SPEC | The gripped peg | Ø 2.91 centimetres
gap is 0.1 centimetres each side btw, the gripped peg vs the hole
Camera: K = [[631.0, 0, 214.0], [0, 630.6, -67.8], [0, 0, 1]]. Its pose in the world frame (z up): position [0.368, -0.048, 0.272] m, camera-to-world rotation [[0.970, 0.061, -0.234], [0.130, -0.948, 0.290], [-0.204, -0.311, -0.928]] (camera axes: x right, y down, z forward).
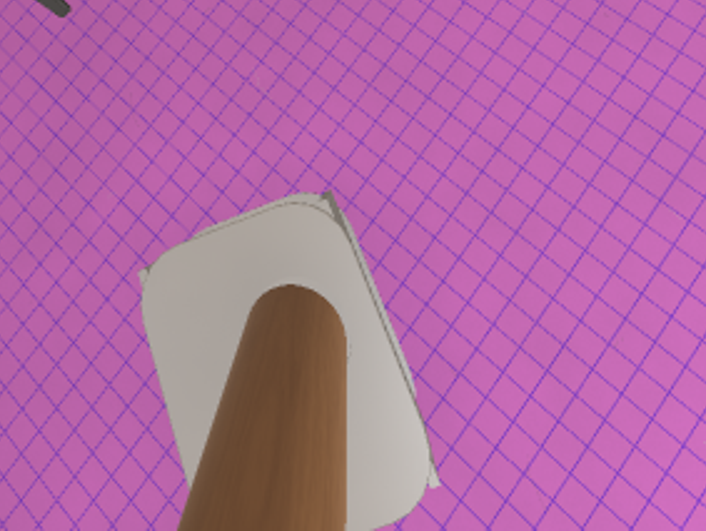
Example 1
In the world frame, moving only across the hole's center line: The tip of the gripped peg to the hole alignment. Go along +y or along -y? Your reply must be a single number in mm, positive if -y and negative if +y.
+2.3
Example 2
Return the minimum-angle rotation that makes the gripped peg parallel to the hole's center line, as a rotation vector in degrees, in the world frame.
[-11, -1, 0]
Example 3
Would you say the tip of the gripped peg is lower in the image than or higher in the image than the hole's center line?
Higher
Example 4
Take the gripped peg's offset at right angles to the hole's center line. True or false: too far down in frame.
False
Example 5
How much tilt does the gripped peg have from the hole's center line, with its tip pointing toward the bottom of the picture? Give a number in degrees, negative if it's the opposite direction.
-11
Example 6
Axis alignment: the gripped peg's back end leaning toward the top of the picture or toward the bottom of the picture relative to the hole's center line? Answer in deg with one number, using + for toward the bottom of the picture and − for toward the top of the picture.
+11
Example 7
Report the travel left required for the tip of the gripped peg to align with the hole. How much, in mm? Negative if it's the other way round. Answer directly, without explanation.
-0.1
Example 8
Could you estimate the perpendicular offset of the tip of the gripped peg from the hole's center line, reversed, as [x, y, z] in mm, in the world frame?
[0.4, -2.3, 0.0]
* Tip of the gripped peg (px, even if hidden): (295, 334)
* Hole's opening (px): (299, 333)
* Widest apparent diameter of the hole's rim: 118 px
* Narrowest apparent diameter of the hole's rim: 100 px
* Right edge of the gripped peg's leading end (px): (339, 337)
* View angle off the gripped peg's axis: 25 degrees
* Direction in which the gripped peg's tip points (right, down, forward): [0.21, 0.13, 0.97]
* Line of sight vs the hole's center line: 15 degrees
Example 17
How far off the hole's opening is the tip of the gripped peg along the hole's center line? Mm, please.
Unclear from nearly end-on: probably 8 to 32 mm. A look from the side would help.
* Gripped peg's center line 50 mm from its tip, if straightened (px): (276, 399)
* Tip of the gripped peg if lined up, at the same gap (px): (296, 344)
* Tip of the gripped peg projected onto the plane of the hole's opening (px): (298, 324)
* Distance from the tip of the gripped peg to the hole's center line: 2.3 mm
